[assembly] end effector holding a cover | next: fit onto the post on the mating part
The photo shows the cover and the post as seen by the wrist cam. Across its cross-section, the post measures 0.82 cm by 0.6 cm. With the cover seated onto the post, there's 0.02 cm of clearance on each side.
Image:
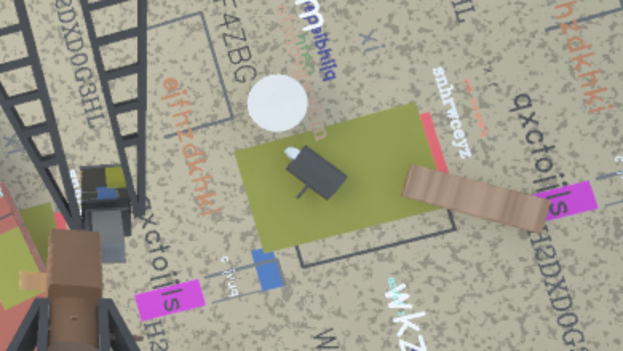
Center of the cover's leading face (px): (73, 247)
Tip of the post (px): (109, 254)
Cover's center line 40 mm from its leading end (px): (73, 338)
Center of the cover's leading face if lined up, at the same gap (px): (109, 256)
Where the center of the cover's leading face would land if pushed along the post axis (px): (73, 245)

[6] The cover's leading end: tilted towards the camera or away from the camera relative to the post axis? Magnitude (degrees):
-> Towards, 6°

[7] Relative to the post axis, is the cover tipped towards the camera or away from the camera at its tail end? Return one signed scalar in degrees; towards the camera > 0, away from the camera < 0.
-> -6

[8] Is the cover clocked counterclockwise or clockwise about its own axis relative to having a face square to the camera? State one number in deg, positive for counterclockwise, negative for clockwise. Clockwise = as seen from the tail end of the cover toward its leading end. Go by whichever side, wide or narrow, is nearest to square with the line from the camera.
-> -4

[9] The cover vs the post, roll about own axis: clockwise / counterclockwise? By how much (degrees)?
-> Clockwise, 8°

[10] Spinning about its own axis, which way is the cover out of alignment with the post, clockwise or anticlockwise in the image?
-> It's out clockwise.

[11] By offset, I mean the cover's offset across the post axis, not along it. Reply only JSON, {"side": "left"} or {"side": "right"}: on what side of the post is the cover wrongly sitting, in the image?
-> {"side": "left"}

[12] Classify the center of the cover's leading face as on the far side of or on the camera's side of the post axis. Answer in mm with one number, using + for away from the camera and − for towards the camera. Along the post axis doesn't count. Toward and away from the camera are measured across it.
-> -2.8
